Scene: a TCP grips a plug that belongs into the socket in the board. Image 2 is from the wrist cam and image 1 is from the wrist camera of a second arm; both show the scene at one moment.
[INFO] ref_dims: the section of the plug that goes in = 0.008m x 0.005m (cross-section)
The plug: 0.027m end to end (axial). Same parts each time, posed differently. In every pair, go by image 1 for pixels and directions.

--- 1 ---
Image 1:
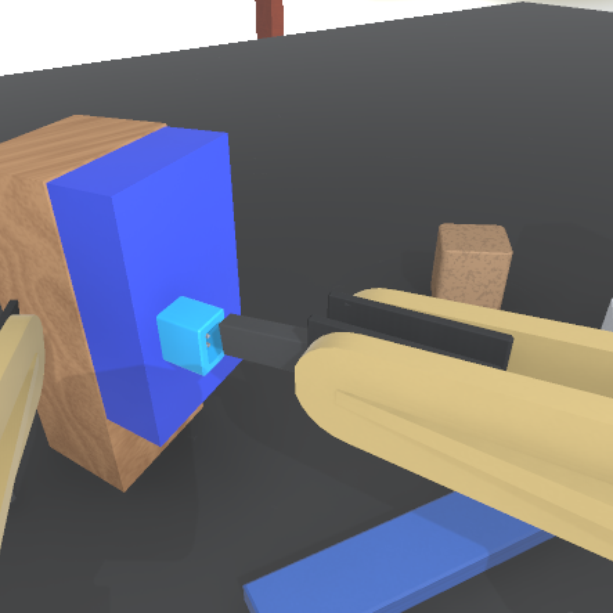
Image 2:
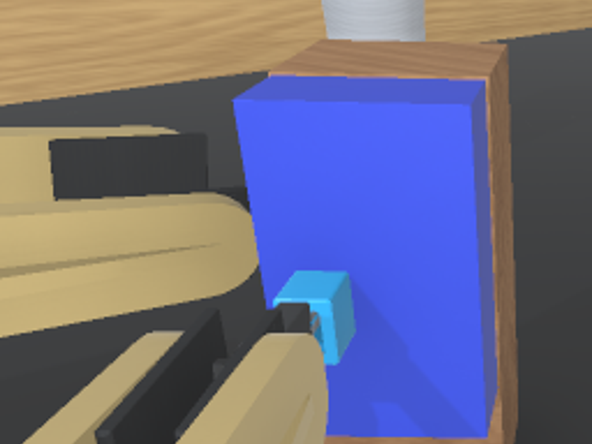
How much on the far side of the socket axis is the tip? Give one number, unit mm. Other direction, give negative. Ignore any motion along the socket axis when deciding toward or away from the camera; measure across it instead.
-2.6

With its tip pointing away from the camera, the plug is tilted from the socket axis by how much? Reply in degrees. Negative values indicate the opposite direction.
+3

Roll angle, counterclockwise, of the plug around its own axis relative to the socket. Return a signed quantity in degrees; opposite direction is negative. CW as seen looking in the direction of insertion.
-2

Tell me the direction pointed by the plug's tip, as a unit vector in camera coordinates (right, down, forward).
[-0.79, -0.13, 0.60]

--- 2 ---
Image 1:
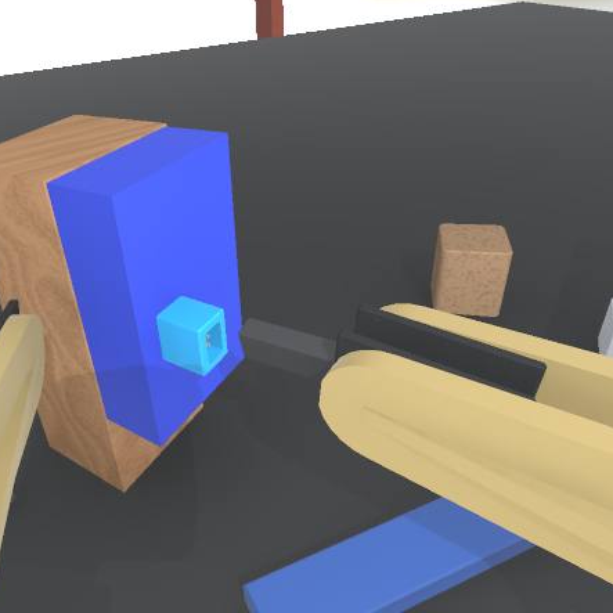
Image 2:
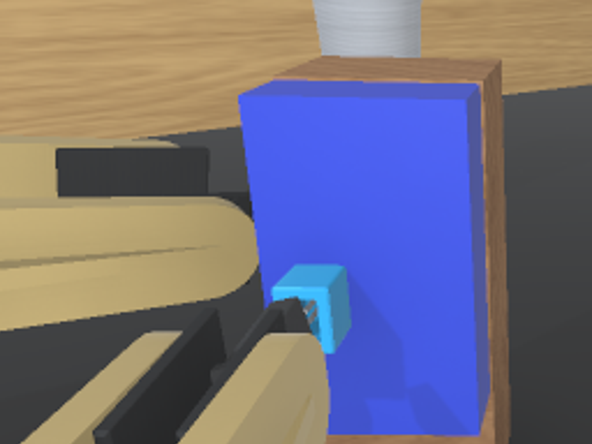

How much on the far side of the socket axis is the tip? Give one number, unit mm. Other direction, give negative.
-1.9

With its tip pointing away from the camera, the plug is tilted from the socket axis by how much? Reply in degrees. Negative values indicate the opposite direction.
-2

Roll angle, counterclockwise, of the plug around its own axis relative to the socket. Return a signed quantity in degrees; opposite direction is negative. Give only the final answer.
+13

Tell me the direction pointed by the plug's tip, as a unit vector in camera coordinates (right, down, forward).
[-0.82, -0.21, 0.53]
